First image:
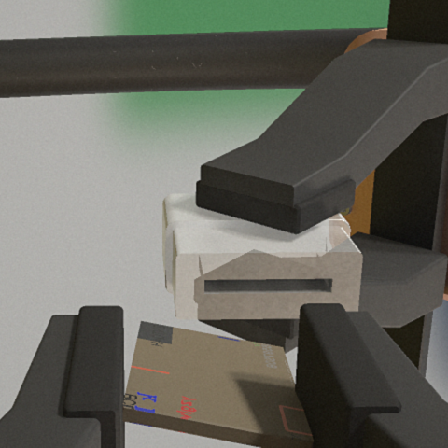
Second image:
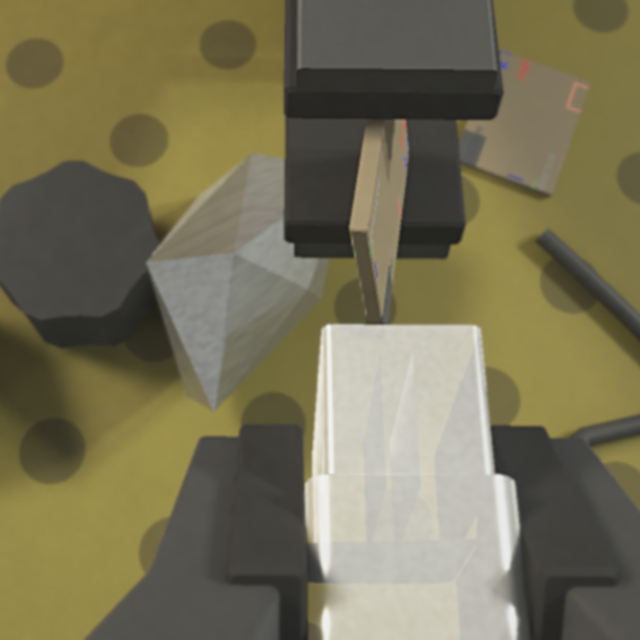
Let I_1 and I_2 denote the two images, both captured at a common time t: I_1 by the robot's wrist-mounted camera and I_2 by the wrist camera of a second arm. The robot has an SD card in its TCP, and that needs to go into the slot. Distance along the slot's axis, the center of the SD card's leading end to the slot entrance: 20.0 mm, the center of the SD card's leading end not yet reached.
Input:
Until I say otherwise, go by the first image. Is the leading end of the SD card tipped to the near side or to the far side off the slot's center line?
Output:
far side

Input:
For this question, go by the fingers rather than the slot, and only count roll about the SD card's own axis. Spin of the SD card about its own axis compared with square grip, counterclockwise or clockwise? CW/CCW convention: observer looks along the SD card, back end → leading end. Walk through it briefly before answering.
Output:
Across its leading end, its midline runs from (139, 326) to (281, 352)
Square in the fingers, that would run from (138, 338) to (283, 340)
So it's rolled about 10° clockwise
=> clockwise

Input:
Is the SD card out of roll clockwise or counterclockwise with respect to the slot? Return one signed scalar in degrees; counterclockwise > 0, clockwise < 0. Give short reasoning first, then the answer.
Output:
Across its leading end, its midline runs from (139, 326) to (281, 352)
Matched to the slot, that would run from (138, 338) to (283, 341)
So it's rolled about 10° clockwise
=> -10

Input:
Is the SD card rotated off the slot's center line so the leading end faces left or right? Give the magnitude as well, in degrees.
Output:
2 deg right
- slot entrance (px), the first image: (268, 286)
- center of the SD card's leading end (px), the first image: (210, 339)
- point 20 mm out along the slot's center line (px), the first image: (289, 338)
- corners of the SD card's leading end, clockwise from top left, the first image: (140, 320), (282, 346), (280, 358), (138, 332)
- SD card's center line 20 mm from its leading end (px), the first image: (213, 390)
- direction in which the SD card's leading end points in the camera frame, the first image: [0.05, -0.12, 0.99]
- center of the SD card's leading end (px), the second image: (368, 288)
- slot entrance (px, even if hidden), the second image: (385, 401)
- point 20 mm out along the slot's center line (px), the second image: (377, 233)
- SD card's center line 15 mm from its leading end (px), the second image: (382, 192)
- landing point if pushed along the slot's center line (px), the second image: (375, 445)
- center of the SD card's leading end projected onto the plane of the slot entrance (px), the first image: (200, 287)

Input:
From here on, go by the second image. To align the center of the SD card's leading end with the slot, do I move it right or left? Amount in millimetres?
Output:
1.3 mm right

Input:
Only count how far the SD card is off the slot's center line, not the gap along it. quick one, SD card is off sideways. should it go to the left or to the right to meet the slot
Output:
to the right
